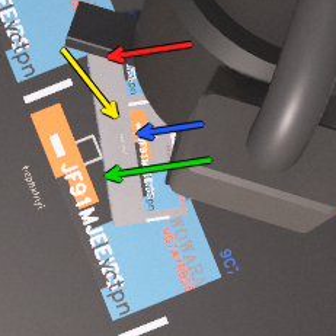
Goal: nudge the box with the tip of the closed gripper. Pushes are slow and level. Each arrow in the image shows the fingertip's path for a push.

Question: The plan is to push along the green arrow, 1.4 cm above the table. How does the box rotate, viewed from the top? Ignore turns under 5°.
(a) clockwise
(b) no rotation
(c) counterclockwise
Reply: a

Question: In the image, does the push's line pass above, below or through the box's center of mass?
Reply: Below it

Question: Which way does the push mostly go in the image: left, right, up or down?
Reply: left

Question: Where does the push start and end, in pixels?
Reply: From (209, 160) to (107, 175)
